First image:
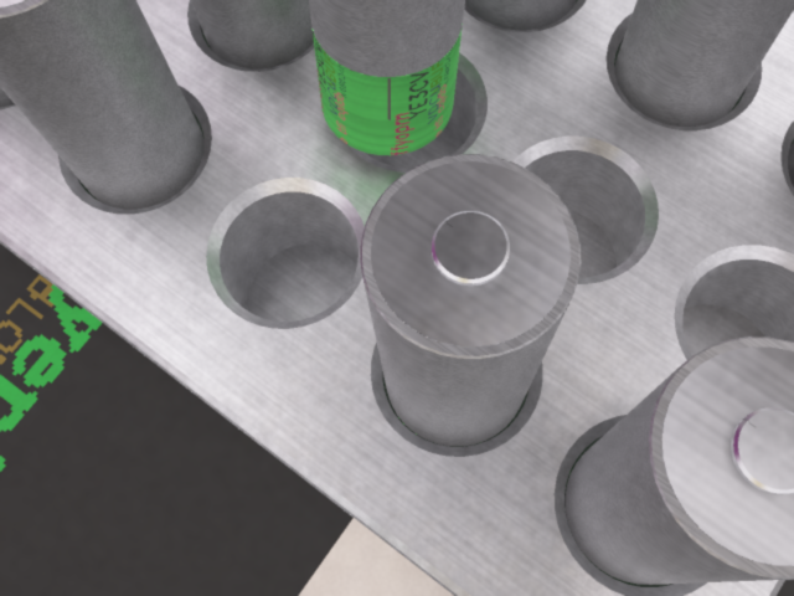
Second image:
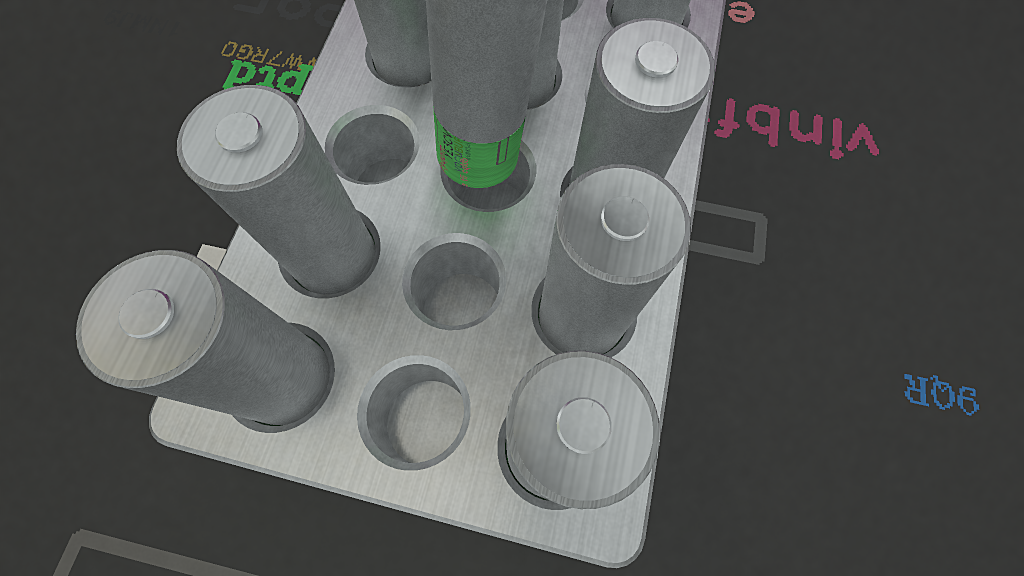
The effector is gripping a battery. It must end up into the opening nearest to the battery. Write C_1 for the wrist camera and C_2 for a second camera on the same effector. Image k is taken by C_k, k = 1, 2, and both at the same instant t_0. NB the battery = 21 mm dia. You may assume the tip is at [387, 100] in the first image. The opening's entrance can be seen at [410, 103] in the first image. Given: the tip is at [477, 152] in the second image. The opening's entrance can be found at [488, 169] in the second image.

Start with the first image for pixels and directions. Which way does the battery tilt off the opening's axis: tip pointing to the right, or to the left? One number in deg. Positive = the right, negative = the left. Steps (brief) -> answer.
Tip at [387, 100]
20 mm back along its center line: [387, 12]
If it were straight, that would be at [380, 21]
The difference has a component of 7.4 px to the right
At about 7.28 px/mm, that's 7.4 / 7.28 = 1.0 mm
Its upper end leans asin(1.0 / 20) = 3° that way, so its tip points to the left
Answer: -3

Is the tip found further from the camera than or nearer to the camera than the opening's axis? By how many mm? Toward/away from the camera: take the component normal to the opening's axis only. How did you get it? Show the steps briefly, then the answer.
The first image: tip at [387, 100], opening at [410, 103]
The second image: tip at [477, 152], opening at [488, 169]
Let g be the gap along the axis, d the offset away from the first image's camera, and s the offset to the right in the first image
s ≈ -3.7 mm
In the first image it looks 0.6 mm out along the axis: 0.52 g + 0.85 d + 0.02 s = 0.6
In the second image it looks -2.5 mm across the axis (right is positive): 0.93 d + 0.37 s = -2.5
Solving: g = 3.3 mm, d = -1.2 mm
Answer: 1.2 mm nearer

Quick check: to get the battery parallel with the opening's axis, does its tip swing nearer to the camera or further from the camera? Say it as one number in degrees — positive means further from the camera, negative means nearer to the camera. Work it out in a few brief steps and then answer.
If it were straight, the battery would be seen about 32° from end-on
It's seen about 36° from end-on
Its upper end leans 36 - 32 = 4° further from the camera, so its tip points nearer to the camera
Answer: 4

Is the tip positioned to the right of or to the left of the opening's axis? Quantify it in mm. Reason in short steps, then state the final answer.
Tip at [387, 100], opening at [410, 103]
Gap along the axis ≈ 3.3 mm
Pushed straight in, it lands at [388, 111]
Its miss has a component of 22.8 px to the left
Scale that way ≈ 6.14 px/mm
Offset = 22.8 / 6.14 = 3.7 mm
Answer: 3.7 mm left
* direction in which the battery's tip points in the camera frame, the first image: [-0.01, 0.39, 0.92]
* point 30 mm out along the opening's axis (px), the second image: [483, 90]
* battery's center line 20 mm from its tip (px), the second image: [480, 101]
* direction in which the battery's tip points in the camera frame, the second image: [-0.09, 0.33, 0.94]
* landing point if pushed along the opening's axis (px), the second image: [478, 160]
